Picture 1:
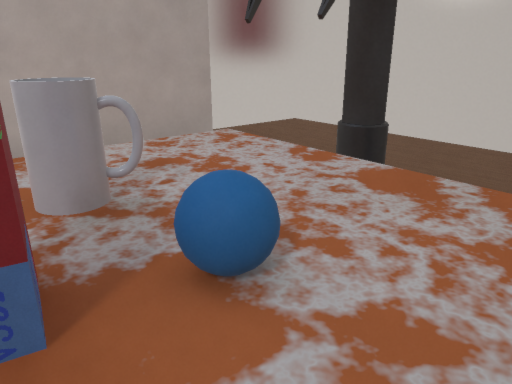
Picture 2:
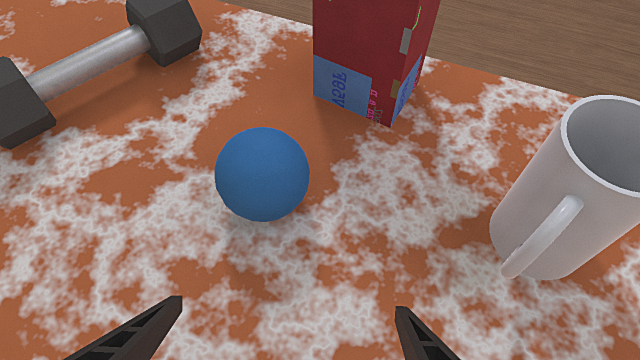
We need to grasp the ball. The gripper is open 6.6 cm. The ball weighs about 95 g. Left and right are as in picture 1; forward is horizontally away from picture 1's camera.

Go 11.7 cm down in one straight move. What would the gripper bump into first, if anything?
Nothing
